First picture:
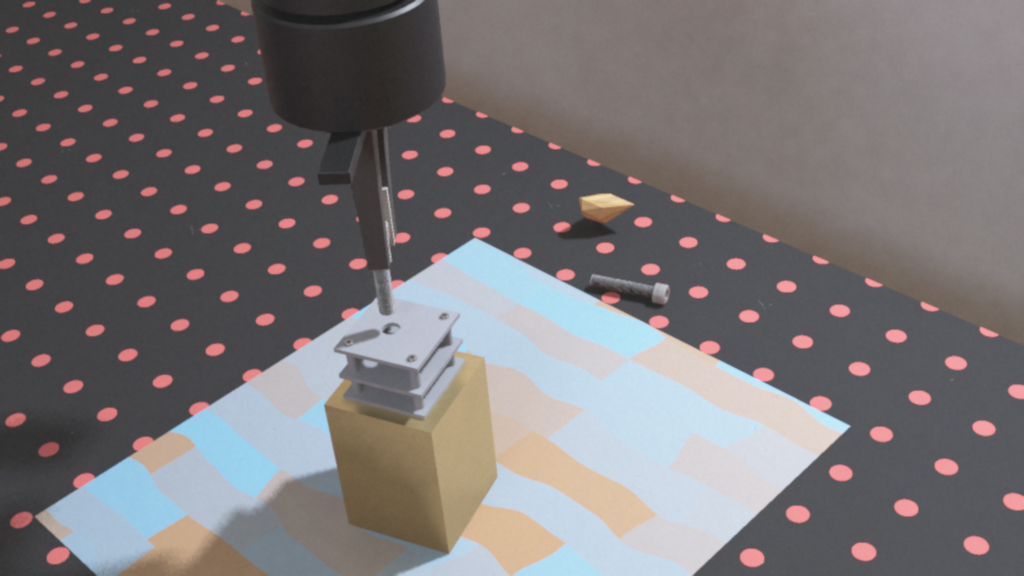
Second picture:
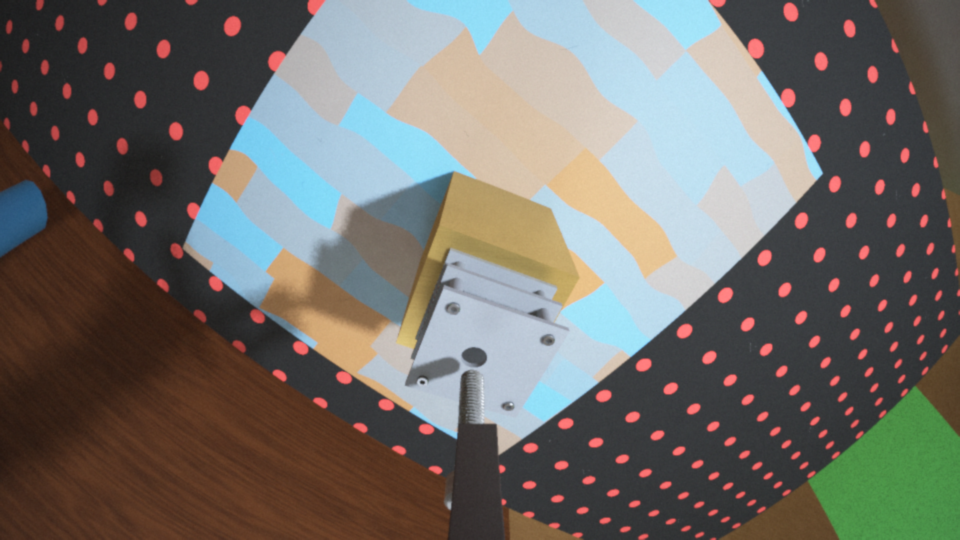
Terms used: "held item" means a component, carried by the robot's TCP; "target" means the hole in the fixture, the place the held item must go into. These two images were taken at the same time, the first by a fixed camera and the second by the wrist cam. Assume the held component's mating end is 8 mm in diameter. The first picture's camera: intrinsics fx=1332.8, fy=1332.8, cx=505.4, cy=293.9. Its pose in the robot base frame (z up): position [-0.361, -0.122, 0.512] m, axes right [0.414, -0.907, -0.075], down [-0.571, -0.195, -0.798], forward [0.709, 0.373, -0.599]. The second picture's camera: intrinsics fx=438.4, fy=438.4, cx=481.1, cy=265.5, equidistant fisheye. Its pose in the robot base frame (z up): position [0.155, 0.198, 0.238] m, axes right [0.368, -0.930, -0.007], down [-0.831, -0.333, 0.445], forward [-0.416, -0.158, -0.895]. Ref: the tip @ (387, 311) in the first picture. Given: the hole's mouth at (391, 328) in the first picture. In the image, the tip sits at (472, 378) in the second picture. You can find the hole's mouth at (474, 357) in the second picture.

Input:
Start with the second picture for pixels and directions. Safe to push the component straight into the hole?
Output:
Yes. It's lined up and straight, so slide it straight in.
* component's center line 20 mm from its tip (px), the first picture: (382, 277)
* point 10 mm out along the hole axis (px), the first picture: (388, 312)
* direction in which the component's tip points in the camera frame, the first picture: [0.07, 0.80, 0.59]
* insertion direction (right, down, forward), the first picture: [0.08, 0.80, 0.60]
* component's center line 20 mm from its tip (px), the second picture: (471, 421)
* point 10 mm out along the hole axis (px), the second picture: (473, 376)
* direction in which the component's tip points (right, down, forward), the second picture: [0.00, -0.44, 0.90]
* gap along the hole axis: 10.8 mm
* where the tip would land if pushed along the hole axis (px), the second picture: (473, 357)
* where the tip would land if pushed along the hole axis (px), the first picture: (390, 328)
